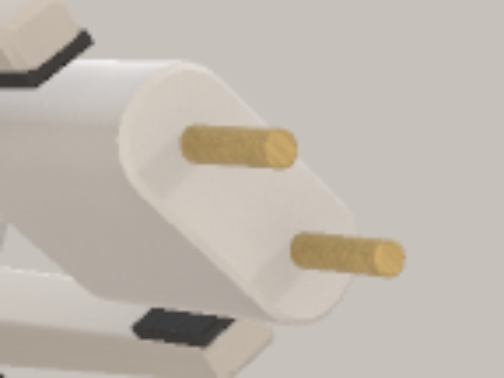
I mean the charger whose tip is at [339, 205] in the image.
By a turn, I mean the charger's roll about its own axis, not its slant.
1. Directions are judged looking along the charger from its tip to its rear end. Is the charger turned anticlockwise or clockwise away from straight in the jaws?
anticlockwise
